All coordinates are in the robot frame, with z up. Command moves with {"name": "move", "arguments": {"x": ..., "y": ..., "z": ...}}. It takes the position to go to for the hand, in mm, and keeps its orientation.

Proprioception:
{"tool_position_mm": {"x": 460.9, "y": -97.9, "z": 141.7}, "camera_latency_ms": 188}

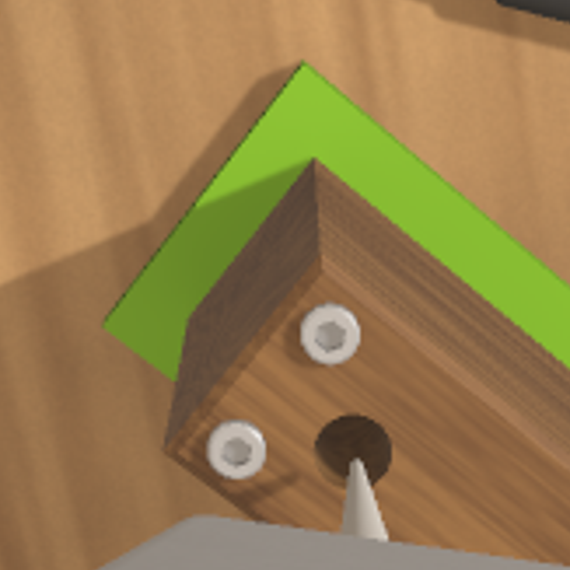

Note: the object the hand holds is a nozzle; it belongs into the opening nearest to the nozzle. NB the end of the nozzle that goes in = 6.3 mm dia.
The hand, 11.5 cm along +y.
{"name": "move", "arguments": {"x": 460.9, "y": 17.1, "z": 141.7}}
